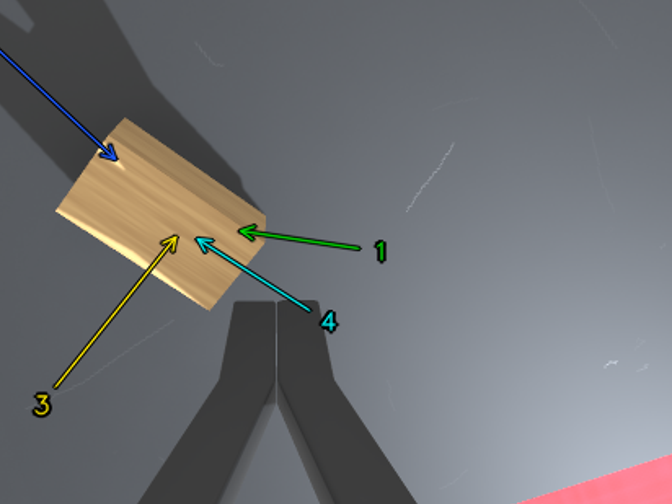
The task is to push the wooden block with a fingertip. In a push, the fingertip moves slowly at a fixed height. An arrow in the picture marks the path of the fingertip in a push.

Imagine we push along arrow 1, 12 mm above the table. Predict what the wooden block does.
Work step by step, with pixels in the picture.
The push goes from (358, 248) to (240, 230).
In the picture, it goes mostly left.
The center of mass is at (166, 213). Projected to the push's height, it's at (164, 219).
The push's line passes through the center of mass.
Pushing left, through the center of mass, slides it with almost no turn.
Answer: It slides along with almost no turn.
